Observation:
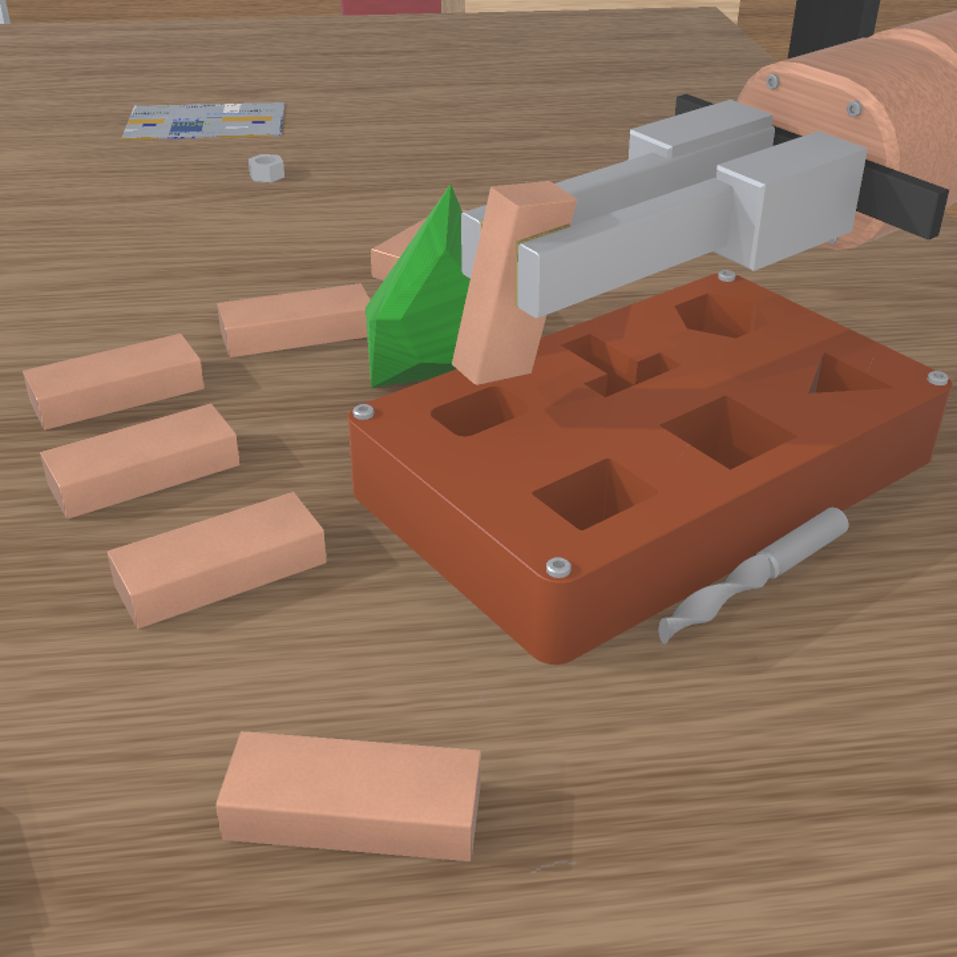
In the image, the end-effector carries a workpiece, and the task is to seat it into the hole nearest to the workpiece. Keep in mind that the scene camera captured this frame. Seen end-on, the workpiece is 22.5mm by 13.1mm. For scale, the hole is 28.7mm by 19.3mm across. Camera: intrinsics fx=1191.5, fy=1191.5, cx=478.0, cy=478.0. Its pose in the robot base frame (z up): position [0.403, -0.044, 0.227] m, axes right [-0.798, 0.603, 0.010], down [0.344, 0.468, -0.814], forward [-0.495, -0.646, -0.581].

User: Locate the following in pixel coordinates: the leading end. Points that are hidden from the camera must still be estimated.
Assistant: [491, 368]
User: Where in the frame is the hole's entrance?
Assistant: [480, 410]
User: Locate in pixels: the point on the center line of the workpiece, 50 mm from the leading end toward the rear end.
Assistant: [528, 217]
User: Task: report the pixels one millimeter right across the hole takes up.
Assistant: 3.2
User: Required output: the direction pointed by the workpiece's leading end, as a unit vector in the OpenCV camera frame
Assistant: [-0.20, 0.80, 0.57]
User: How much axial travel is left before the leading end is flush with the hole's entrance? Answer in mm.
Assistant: 14 mm
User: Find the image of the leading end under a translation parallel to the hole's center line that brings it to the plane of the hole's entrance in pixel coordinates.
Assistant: [491, 406]
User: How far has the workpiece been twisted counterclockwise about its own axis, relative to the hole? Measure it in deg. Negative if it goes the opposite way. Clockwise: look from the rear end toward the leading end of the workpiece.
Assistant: 0
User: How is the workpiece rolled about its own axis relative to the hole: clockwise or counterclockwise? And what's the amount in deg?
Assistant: 0°
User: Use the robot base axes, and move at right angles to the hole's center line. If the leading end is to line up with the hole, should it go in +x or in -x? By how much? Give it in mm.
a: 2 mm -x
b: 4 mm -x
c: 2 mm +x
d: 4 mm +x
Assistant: d
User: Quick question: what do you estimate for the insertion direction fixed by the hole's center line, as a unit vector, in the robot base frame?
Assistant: [0.00, 0.00, -1.00]
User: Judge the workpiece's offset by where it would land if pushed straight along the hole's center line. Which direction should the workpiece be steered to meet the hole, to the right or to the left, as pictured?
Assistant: It should be steered to the left.
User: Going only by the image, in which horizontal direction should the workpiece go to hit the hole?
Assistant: Leftward
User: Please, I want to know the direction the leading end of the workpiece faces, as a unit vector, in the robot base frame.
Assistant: [0.15, -0.11, -0.98]
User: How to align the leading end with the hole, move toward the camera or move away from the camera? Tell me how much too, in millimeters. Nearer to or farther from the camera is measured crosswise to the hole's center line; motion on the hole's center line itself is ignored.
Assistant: toward, 3 mm
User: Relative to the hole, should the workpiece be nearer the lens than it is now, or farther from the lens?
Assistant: Nearer
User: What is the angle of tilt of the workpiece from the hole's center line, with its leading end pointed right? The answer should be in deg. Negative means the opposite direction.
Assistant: -11
